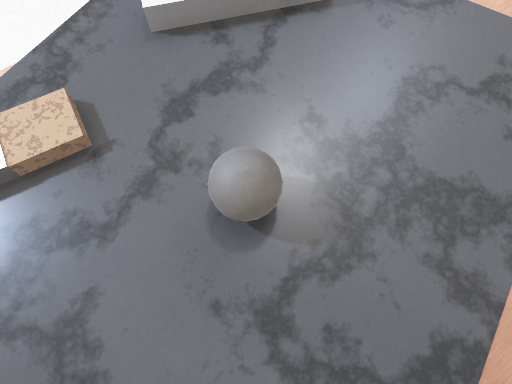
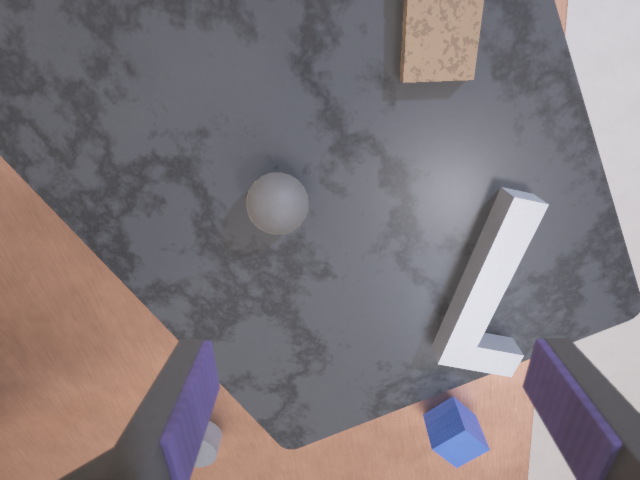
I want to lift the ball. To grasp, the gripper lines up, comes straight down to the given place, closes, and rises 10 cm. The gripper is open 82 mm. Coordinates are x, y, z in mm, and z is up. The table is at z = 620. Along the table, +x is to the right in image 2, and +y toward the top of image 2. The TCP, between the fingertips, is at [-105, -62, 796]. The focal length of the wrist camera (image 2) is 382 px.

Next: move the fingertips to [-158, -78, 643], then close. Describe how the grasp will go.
It's held firmly, and lifts cleanly.
